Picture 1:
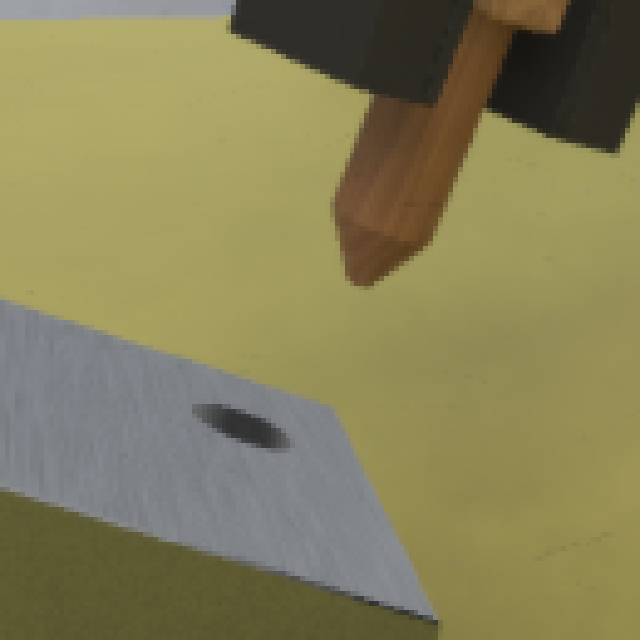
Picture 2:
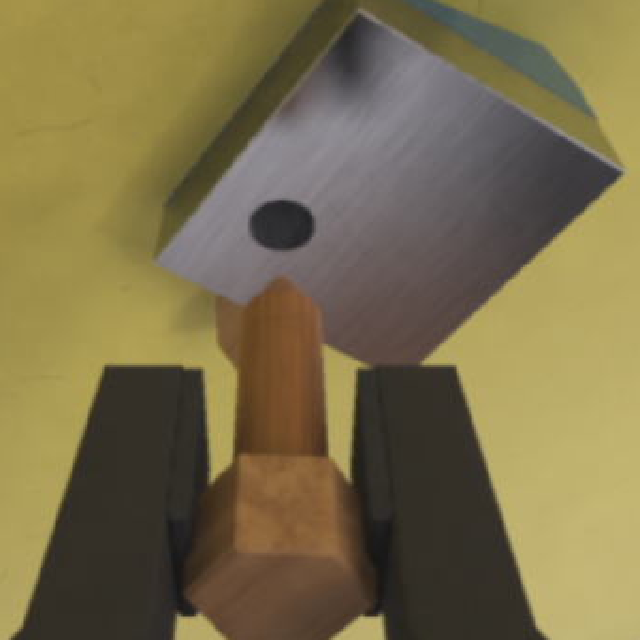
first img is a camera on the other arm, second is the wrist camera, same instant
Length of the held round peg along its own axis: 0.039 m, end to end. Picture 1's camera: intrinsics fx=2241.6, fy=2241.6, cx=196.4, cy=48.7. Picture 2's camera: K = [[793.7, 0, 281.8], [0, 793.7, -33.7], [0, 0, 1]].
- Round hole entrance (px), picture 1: (242, 426)
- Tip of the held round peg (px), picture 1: (358, 283)
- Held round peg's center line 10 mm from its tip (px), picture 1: (394, 188)
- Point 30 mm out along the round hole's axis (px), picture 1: (345, 150)
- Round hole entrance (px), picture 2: (282, 225)
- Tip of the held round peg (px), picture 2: (281, 282)
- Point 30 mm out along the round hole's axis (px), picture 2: (282, 393)
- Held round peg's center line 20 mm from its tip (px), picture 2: (280, 418)
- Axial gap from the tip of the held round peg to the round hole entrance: 19 mm
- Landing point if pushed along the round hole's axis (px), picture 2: (281, 189)
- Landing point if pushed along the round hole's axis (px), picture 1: (290, 459)
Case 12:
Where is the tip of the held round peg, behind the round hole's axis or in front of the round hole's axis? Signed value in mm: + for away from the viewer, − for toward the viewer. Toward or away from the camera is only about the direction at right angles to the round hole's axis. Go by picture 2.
-8
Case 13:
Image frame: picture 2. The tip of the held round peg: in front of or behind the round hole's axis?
In front
